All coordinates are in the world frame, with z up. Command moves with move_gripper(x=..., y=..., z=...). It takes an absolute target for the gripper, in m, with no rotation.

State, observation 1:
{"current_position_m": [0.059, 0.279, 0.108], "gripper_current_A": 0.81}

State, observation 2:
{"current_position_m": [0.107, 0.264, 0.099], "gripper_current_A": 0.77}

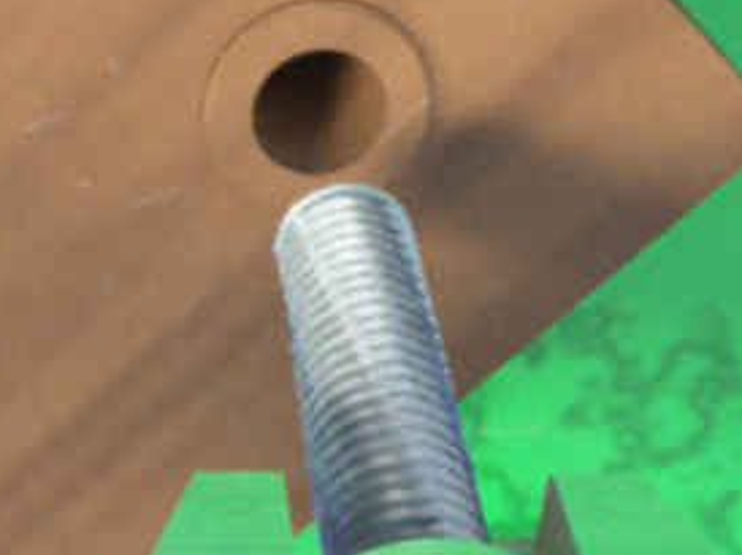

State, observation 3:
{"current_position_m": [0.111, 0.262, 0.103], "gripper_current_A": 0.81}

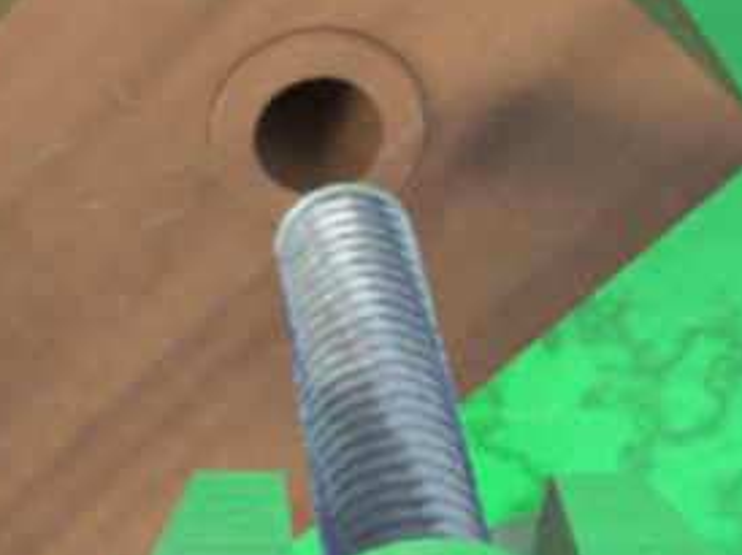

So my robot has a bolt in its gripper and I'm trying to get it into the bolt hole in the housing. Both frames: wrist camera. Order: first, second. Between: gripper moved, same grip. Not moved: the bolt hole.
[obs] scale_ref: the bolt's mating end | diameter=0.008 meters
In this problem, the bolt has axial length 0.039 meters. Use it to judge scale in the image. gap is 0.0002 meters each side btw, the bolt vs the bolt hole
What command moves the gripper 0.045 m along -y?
move_gripper(x=0.111, y=0.217, z=0.103)

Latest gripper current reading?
0.81 A

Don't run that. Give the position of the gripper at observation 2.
[0.107, 0.264, 0.099]
